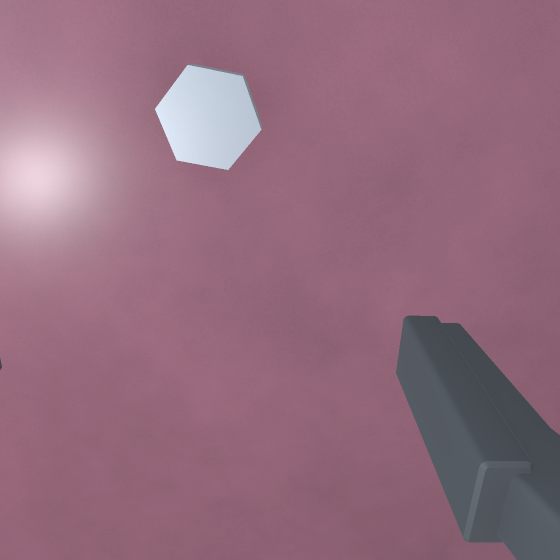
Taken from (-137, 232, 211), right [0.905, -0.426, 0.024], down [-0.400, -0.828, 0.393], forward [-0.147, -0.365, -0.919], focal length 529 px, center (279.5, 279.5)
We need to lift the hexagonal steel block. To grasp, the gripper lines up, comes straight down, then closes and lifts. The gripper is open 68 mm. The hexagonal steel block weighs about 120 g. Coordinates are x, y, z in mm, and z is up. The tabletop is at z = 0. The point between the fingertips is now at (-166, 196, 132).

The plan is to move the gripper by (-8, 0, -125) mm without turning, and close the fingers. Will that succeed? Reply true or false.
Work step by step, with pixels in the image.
Open fingertips: (130, 186) and (305, 191)
Their height above the table: 7 mm
Way in: clear.
Between the pads: nothing. They close 5 mm to the side of it.
Answer: false
